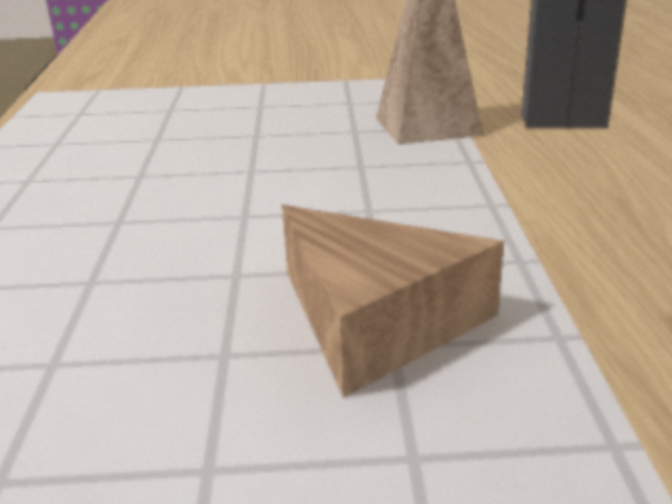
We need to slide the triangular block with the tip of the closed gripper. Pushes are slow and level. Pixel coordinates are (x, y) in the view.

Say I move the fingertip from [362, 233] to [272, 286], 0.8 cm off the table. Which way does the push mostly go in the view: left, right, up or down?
left

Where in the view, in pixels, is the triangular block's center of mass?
[374, 287]

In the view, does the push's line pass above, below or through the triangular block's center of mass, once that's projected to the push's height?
Above it

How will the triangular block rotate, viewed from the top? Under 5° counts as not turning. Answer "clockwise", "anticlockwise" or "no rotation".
anticlockwise
